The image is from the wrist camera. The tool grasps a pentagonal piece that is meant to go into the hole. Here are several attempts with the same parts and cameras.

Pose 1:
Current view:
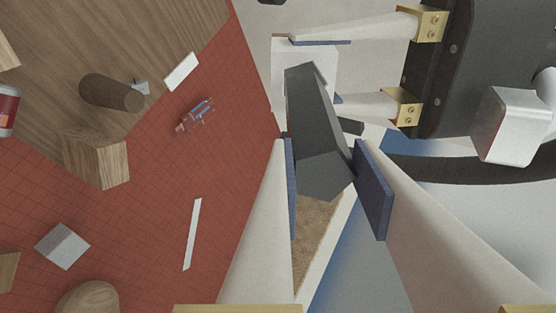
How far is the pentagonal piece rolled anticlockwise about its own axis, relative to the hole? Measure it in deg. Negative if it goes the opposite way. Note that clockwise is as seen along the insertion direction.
0
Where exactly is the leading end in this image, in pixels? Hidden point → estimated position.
(304, 91)
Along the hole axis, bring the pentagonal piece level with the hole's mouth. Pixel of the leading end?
(302, 83)

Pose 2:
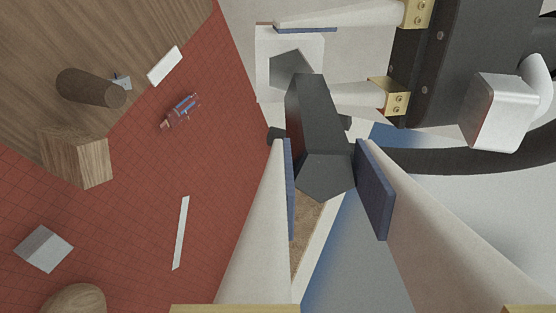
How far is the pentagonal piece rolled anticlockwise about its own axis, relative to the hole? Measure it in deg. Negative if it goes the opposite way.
-20
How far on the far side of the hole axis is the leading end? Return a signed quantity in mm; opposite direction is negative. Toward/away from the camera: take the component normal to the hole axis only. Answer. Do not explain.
9.3
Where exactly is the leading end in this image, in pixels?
(306, 91)
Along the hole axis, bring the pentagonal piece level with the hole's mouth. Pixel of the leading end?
(304, 84)

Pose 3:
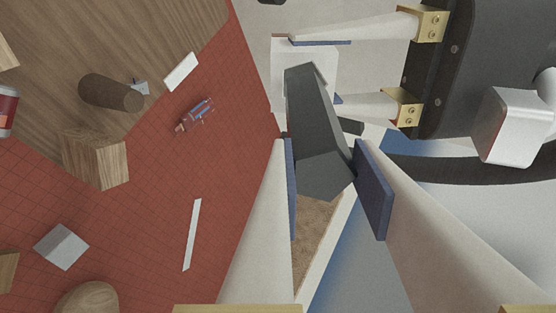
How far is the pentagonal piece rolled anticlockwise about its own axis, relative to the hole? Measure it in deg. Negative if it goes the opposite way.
0
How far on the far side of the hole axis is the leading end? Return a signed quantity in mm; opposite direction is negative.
0.0
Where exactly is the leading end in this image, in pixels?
(304, 91)
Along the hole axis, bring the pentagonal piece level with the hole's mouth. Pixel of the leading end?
(302, 84)

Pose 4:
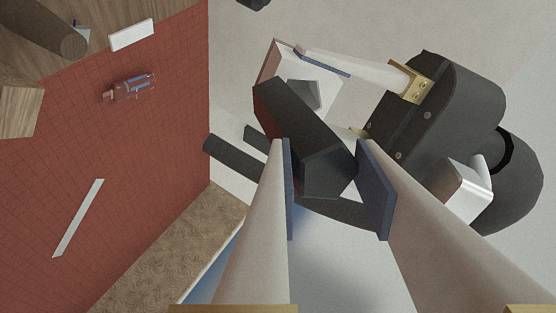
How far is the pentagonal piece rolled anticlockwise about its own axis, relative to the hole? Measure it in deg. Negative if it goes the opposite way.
25
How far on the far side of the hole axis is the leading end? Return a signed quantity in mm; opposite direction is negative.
-8.0
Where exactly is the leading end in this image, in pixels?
(270, 97)
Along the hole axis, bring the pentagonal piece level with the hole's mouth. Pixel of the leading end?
(270, 95)

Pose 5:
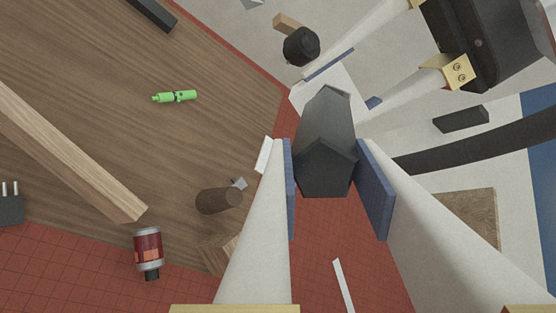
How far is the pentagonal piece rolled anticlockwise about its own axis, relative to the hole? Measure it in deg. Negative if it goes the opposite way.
-9
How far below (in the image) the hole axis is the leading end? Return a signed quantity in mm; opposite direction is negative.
-2.7
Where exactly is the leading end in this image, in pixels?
(327, 108)
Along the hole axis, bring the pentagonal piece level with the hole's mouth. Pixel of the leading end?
(326, 101)

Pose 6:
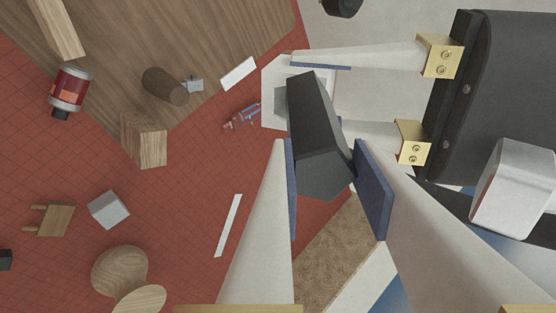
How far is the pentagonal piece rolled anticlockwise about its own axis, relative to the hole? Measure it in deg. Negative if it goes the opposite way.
1
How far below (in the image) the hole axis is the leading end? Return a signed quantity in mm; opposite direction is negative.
-10.2
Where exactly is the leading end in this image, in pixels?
(304, 91)
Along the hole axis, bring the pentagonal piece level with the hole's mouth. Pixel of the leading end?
(305, 88)
